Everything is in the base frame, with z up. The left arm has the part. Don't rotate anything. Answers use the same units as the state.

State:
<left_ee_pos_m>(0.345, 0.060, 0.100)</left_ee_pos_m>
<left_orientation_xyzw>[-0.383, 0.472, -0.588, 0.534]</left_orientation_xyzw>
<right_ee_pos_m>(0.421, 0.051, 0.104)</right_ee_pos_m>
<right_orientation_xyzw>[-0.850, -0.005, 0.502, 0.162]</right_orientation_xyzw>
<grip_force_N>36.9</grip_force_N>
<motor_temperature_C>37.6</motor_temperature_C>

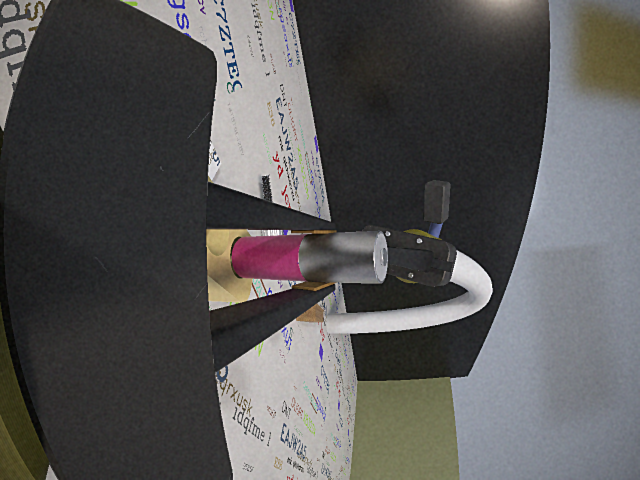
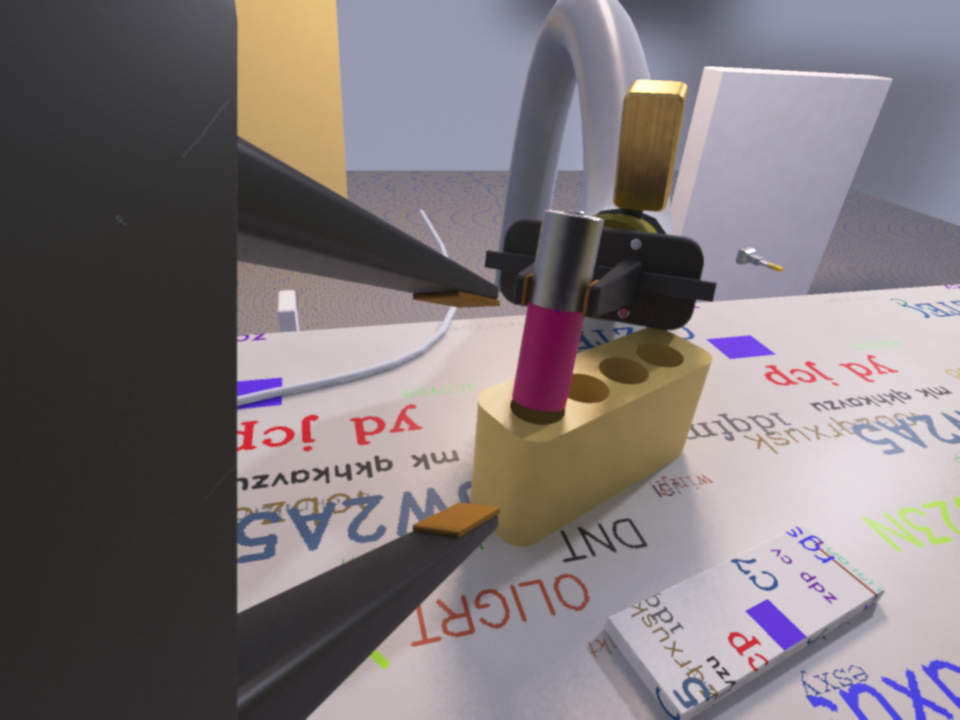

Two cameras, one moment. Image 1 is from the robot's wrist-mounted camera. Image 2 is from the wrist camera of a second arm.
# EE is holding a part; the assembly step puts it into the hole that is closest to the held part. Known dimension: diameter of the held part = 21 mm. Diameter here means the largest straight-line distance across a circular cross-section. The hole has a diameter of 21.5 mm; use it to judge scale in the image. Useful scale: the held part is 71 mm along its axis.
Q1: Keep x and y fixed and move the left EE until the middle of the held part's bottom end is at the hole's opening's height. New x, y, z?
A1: (0.345, 0.060, 0.097)
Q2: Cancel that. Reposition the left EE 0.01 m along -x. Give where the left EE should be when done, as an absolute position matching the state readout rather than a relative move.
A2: (0.335, 0.060, 0.100)
